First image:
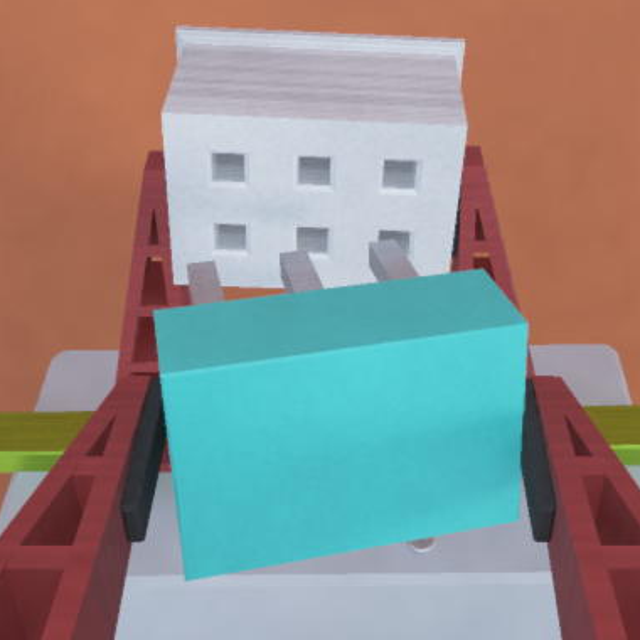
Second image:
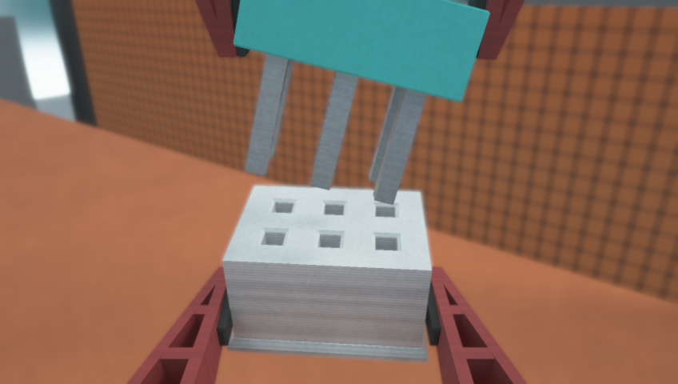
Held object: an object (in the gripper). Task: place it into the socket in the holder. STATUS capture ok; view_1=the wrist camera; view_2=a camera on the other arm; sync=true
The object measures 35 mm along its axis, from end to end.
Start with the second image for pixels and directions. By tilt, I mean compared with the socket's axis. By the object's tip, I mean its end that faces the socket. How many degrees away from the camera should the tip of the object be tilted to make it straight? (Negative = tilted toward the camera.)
12°
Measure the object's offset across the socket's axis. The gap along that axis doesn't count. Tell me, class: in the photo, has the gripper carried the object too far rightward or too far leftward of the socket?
It has carried it too far leftward.
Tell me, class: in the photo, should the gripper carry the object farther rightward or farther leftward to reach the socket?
It should carry it farther rightward.
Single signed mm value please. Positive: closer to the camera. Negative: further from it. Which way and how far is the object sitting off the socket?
5
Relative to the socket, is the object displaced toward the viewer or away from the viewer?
Toward the viewer
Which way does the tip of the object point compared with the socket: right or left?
Left
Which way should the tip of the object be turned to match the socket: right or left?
Right
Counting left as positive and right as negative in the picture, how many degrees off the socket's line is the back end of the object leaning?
-14°
